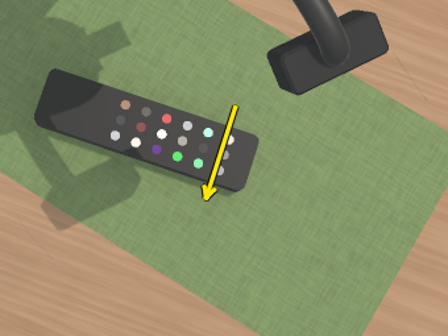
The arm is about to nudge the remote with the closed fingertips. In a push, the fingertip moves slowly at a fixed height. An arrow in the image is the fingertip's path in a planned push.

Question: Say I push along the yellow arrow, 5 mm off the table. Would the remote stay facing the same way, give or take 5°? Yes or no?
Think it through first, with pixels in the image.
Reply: The push goes from (235, 106) to (206, 197).
In the image, it goes mostly down.
The center of mass is at (145, 130).
The push's line passes right of the center of mass.
Pushing down, right of the center of mass, turns it clockwise.
Answer: No
